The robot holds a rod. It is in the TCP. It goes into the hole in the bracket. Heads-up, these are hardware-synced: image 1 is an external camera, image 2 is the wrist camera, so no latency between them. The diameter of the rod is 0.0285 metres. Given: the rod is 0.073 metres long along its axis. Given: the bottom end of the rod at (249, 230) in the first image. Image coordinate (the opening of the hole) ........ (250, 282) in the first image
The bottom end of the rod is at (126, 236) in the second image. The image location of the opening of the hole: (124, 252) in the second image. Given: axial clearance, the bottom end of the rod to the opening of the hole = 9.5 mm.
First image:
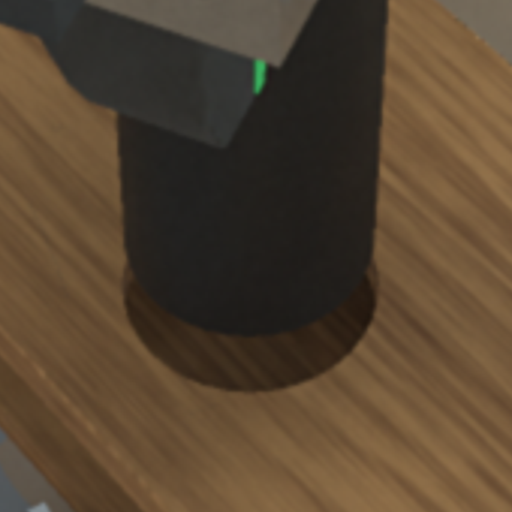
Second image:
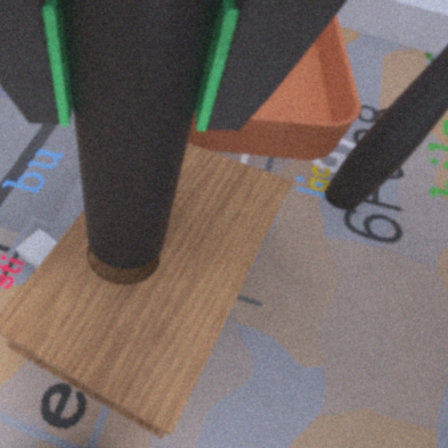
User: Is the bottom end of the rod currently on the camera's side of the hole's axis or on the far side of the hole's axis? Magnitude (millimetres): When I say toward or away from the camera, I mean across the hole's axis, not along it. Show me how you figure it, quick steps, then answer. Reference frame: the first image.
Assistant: The first image: tip at (249, 230), hole at (250, 282)
The second image: tip at (126, 236), hole at (124, 252)
Let g be the gap along the axis, d the offset away from the first image's camera, and s the offset to the right in the first image
s ≈ -0.1 mm
In the first image it looks 5.8 mm out along the axis: 0.57 g + 0.82 d = 5.8
In the second image it looks 0.4 mm across the axis (right is positive): 0.92 d + 0.4 s = 0.4
Solving: g = 9.5 mm, d = 0.5 mm
So: 0.5 mm to the far side
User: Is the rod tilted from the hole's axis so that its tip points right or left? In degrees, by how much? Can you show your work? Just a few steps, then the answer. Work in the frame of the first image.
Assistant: Tip at (249, 230)
20 mm back along its center line: (248, 121)
If it were straight, that would be at (248, 121)
The difference has a component of 0.1 px left
At about 9.34 px/mm, that's 0.1 / 9.34 = 0.0 mm
Its back end leans asin(0.0 / 20) = 0° that way
So: 0°
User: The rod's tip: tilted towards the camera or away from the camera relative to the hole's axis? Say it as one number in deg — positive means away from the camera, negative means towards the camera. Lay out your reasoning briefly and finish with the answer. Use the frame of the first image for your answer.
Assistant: Tip at (249, 230)
20 mm back along its center line: (248, 121)
If it were straight, that would be at (248, 121)
The difference has a component of 0.1 px away from the camera
At about 7.37 px/mm, that's 0.1 / 7.37 = 0.0 mm
Its back end leans asin(0.0 / 20) = 0° that way
So: 0
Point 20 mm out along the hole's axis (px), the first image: (250, 178)
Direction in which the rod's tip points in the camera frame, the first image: [0.01, 0.65, 0.76]
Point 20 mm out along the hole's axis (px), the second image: (125, 217)
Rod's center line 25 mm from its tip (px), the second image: (129, 182)
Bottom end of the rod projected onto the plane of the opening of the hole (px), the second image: (125, 252)
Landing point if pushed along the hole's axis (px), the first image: (249, 278)
